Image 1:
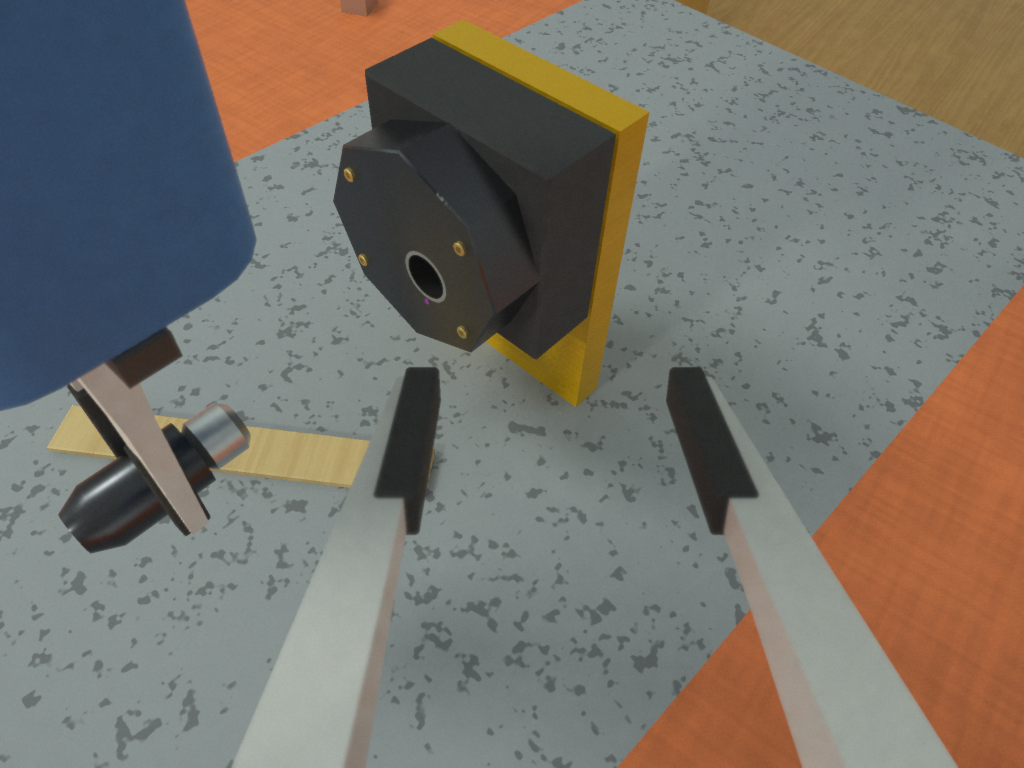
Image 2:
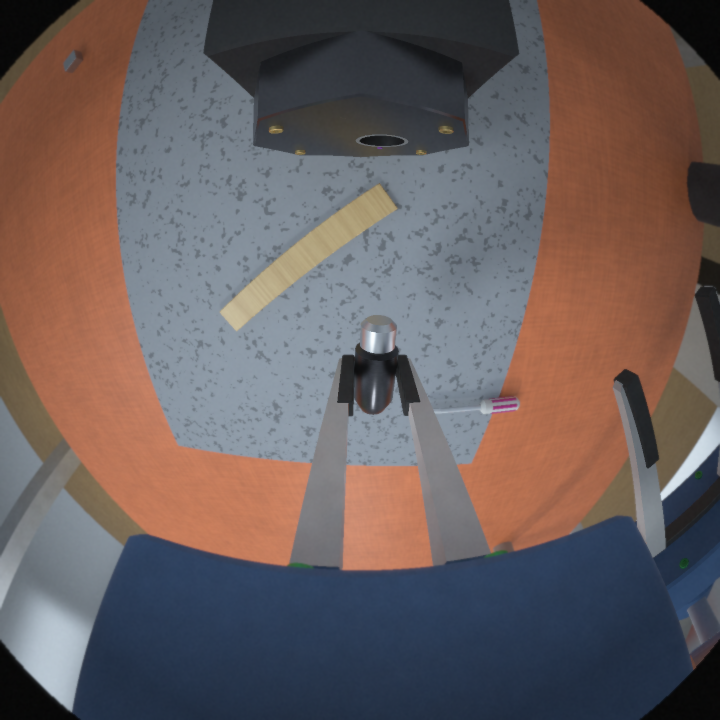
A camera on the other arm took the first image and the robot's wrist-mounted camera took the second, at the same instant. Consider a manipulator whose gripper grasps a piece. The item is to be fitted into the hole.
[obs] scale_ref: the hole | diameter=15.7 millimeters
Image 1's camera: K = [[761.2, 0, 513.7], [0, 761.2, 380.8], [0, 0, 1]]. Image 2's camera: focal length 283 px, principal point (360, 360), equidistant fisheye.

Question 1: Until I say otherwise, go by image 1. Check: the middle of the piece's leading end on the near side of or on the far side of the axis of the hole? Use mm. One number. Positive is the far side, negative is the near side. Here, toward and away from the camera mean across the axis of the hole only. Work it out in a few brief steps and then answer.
Image 1: tip at (238, 420), hole at (425, 277)
Image 2: tip at (379, 319), hole at (381, 141)
Let g be the gap along the axis, d the offset away from image 1's camera, and s the offset downward in image 1
s ≈ 3.4 mm
In image 1 it looks 64.3 mm out along the axis: 0.88 g + 0.47 d = 64.3
In image 2 it looks 0.0 mm across the axis (right is positive): -0.67 d + 0.74 s = 0.0
Solving: g = 71.1 mm, d = 3.8 mm
Final answer: +3.8
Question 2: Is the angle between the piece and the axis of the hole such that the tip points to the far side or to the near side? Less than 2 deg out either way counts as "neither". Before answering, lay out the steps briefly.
If it were straight, the piece would be seen about 79° from end-on
It's seen about 82° from end-on
Its rear end leans 82 - 79 = 3° to the far side, so its tip points to the near side
Final answer: near side
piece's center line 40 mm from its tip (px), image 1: (101, 515)
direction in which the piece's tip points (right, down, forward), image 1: [0.70, -0.57, 0.42]
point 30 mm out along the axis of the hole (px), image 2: (381, 220)
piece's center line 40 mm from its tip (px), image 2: (373, 395)
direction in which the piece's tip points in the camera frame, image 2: [0.04, -0.85, -0.53]
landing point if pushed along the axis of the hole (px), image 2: (382, 144)
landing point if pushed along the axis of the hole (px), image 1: (427, 289)
